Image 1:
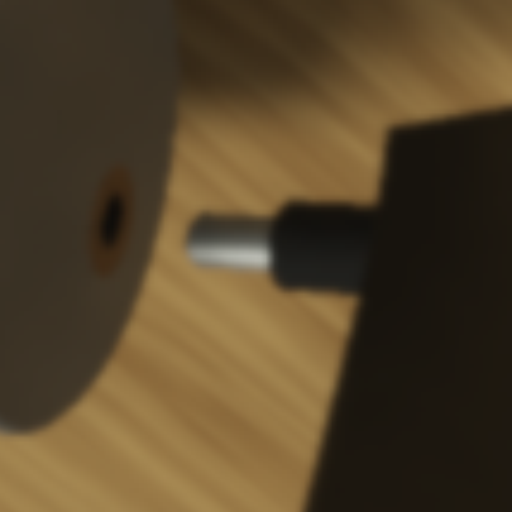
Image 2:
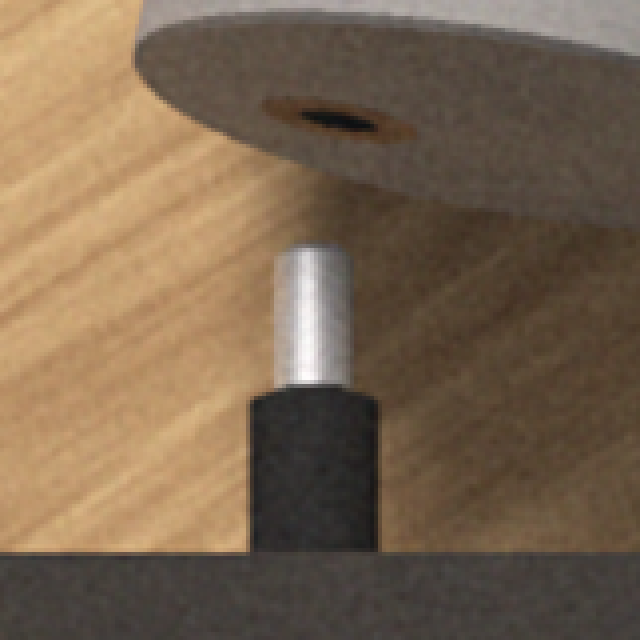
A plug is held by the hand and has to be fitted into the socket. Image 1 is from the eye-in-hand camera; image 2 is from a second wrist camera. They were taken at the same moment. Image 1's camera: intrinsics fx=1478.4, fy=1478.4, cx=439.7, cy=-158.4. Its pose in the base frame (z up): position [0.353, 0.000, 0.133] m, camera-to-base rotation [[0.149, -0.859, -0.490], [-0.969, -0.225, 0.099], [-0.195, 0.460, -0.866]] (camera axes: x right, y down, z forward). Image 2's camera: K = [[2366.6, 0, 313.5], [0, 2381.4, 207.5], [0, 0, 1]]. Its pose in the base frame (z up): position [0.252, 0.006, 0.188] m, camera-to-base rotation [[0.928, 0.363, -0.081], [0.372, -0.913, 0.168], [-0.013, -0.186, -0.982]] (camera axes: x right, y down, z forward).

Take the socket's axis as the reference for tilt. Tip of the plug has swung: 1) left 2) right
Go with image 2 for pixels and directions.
1
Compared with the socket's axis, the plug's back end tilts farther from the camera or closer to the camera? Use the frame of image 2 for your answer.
closer
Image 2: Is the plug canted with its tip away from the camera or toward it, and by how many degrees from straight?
Tip away from the camera, 8.5°
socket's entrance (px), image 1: [112, 220]
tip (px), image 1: [195, 238]
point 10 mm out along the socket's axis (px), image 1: [202, 230]
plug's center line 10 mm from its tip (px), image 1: [280, 244]
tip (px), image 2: [314, 249]
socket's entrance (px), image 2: [338, 120]
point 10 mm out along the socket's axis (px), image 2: [313, 258]
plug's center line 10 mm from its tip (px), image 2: [314, 389]
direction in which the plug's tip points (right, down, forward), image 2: [0.00, -0.95, 0.32]
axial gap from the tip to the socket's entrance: 0.96 cm
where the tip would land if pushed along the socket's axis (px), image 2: [339, 116]
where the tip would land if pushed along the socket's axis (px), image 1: [107, 228]
